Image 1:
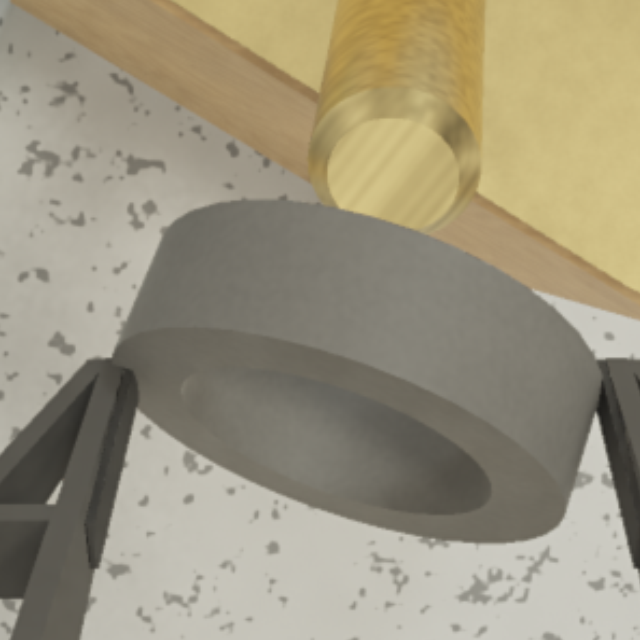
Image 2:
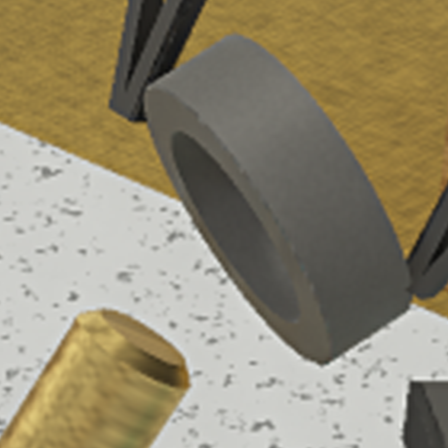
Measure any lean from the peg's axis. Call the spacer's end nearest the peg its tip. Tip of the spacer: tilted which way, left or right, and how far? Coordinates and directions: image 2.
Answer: 24° to the left
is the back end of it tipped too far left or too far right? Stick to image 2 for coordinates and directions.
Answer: right
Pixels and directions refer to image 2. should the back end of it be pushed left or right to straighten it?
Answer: left
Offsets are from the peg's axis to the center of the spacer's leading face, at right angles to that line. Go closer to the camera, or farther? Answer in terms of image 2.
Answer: Closer.
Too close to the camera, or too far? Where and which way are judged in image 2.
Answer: Too far.
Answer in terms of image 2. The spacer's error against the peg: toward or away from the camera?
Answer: Away
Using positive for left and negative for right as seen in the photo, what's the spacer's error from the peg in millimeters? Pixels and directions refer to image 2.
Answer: -2.0 mm
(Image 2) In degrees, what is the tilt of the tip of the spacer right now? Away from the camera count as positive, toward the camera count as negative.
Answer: -23°
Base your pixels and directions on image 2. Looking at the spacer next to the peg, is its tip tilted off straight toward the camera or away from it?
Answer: Its tip is tilted off toward the camera.
